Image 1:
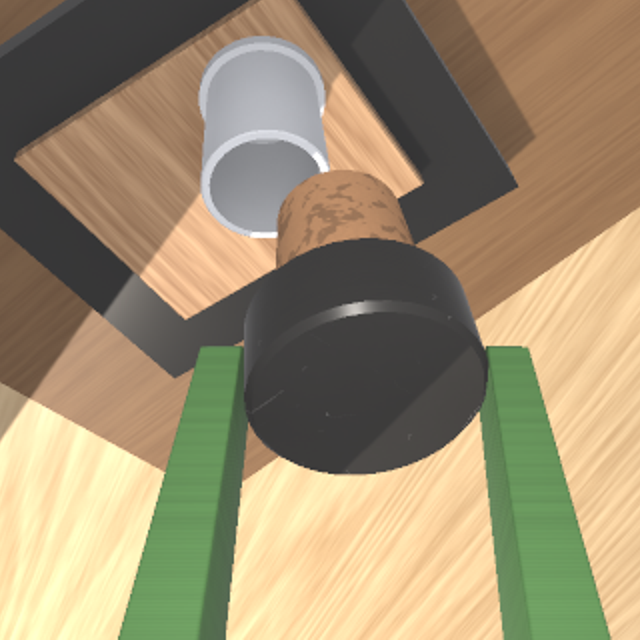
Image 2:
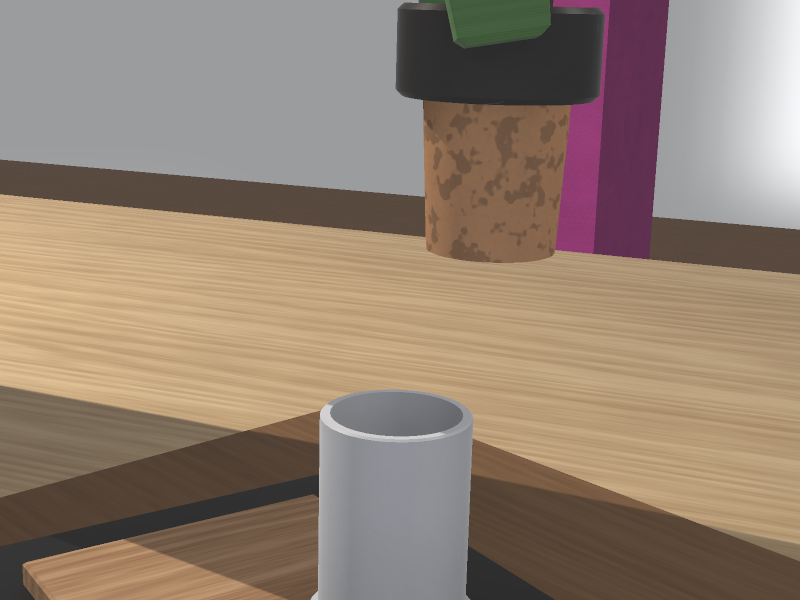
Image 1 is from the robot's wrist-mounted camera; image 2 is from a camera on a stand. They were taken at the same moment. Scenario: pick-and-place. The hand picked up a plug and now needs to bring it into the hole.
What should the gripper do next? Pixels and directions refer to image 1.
Shift the plug 13.2 mm left and 13.8 mm to the far side. Then push it straight in.
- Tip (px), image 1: (339, 222)
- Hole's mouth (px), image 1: (267, 187)
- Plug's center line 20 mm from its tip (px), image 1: (352, 298)
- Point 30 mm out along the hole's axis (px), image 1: (271, 276)
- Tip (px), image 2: (490, 249)
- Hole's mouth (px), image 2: (396, 412)
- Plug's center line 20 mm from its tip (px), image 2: (495, 130)
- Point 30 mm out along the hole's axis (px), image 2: (400, 254)
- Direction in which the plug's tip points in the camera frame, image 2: [-0.03, 0.97, 0.24]
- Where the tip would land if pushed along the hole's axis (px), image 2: (481, 437)
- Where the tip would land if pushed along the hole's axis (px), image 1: (323, 126)
